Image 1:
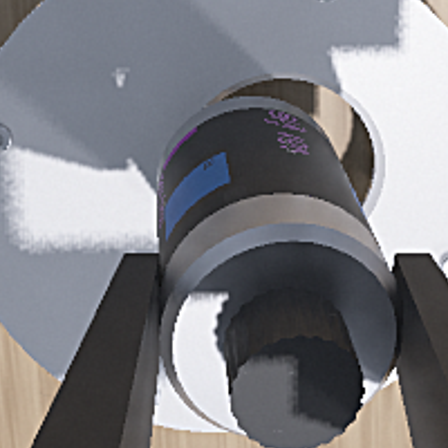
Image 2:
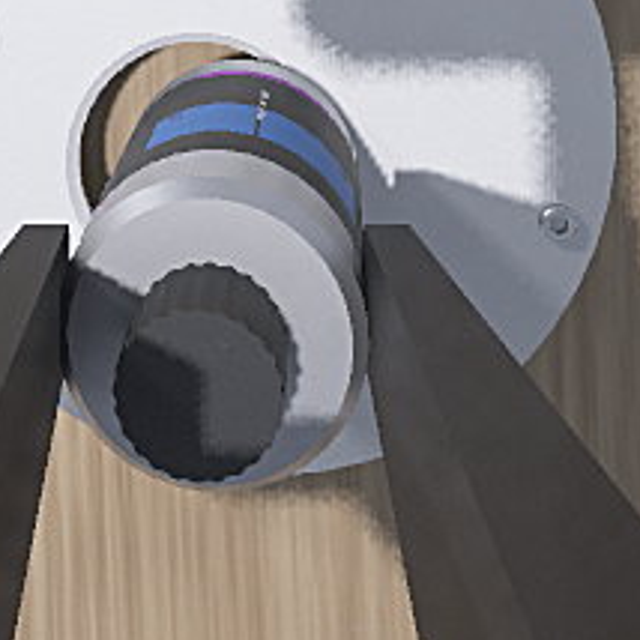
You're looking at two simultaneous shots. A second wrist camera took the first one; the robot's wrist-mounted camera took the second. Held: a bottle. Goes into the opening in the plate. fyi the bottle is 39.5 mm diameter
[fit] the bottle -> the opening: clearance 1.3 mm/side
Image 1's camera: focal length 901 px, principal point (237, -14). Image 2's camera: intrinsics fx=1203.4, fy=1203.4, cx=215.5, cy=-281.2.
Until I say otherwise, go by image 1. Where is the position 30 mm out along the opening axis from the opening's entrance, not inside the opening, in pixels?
(294, 241)
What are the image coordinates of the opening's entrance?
(282, 170)
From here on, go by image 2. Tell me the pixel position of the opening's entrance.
(197, 164)
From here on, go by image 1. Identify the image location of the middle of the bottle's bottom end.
(247, 177)
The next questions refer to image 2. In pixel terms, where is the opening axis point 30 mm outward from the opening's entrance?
(188, 239)
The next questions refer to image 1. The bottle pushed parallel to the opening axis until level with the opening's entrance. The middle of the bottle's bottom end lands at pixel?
(247, 171)
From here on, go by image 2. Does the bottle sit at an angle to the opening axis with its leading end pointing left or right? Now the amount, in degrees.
right, 4°
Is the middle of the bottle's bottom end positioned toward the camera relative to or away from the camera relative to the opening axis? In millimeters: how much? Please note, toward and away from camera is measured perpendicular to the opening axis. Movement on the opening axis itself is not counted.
toward, 1 mm
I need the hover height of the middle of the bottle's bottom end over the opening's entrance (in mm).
3 mm
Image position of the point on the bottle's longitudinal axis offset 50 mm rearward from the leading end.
(214, 314)
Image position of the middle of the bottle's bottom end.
(242, 171)
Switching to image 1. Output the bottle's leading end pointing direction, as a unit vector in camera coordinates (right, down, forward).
[-0.09, -0.25, 0.96]
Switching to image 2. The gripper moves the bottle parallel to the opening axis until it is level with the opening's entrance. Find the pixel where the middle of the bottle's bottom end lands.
(242, 165)
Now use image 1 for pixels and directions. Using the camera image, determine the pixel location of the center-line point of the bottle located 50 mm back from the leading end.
(279, 315)
